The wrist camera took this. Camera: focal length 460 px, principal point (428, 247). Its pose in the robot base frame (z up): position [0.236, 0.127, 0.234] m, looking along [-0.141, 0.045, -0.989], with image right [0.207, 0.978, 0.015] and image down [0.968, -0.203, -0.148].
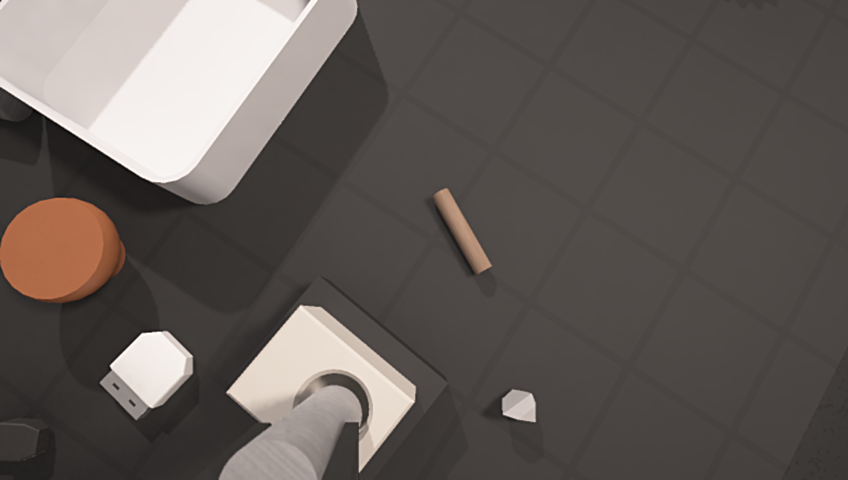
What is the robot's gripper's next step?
It's lined up and straight, so push it straight in.

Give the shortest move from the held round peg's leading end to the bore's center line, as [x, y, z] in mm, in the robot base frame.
[-1.0, -0.6, 0.0]

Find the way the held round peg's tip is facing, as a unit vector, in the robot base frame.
[-0.01, 0.00, -1.00]

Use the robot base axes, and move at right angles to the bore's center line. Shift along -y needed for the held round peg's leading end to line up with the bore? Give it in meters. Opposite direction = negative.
+0.0006
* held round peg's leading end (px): (332, 415)
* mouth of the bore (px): (332, 410)
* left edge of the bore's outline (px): (296, 410)
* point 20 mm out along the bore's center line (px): (320, 423)
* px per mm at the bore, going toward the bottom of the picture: 2.9
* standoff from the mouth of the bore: 0.0035 m
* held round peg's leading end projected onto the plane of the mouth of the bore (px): (334, 413)
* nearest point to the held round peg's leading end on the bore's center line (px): (330, 412)
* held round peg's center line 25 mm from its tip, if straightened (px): (317, 433)
